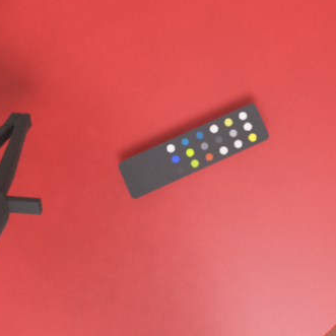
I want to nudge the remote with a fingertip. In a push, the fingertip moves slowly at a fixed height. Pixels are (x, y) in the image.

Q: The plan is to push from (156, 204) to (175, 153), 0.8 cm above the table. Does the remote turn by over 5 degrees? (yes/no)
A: yes

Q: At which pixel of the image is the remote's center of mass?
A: (194, 150)

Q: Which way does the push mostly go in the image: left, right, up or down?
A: up
